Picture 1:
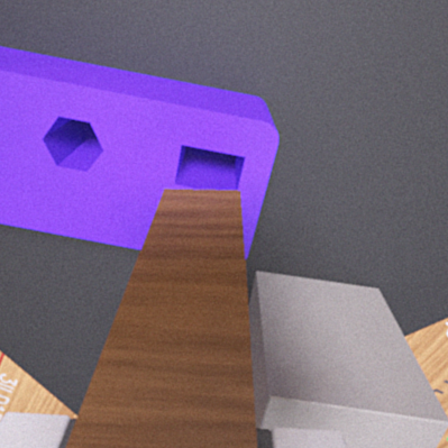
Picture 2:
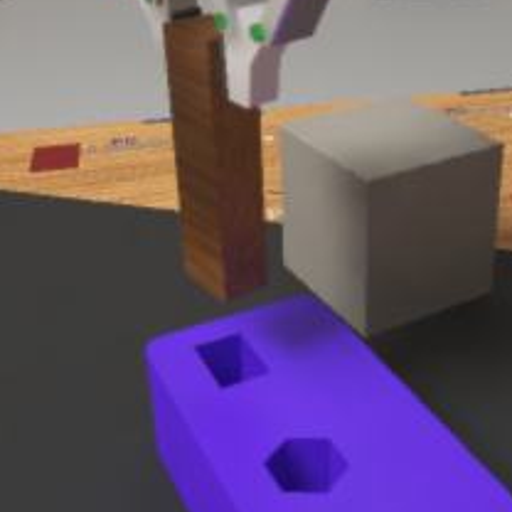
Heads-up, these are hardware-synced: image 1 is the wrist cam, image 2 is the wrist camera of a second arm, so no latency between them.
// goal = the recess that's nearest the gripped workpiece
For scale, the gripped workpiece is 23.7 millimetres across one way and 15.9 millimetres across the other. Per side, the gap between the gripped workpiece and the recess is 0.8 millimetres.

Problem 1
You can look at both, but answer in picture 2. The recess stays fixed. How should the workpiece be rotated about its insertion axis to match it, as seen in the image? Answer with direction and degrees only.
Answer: clockwise 10 degrees
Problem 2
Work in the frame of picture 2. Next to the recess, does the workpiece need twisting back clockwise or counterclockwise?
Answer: clockwise
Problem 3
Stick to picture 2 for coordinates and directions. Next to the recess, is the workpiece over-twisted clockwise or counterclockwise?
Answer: counterclockwise
